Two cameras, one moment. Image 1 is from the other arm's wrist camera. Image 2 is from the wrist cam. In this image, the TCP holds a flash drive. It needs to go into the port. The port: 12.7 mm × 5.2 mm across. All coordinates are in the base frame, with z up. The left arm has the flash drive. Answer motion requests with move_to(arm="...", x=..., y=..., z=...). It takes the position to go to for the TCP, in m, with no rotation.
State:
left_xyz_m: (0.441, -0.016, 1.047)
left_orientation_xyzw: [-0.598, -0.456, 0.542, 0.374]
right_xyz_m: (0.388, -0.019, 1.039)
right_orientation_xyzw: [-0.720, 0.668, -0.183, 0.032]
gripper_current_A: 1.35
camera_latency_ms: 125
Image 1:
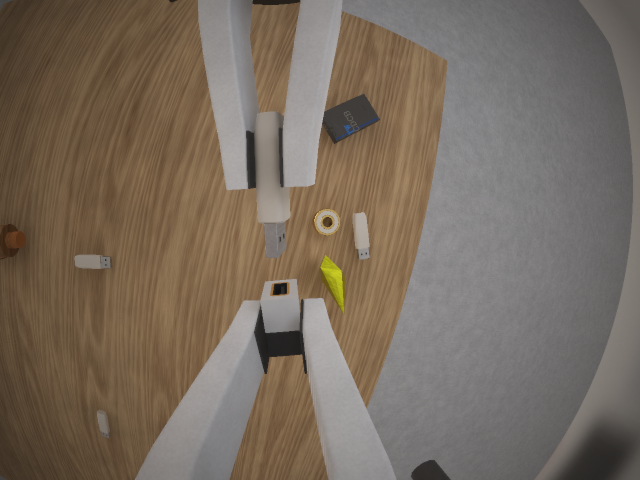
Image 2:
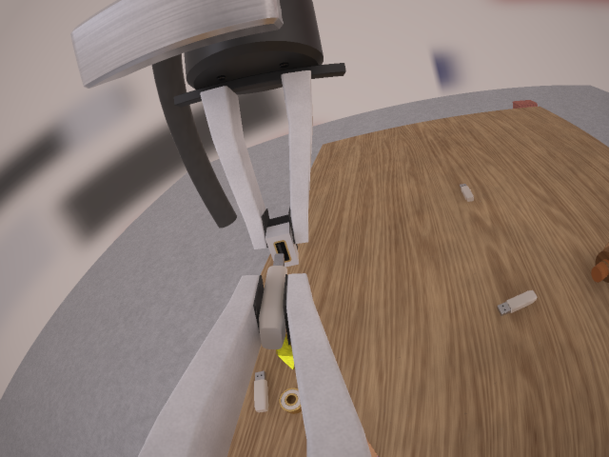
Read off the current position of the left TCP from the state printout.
(0.441, -0.016, 1.047)
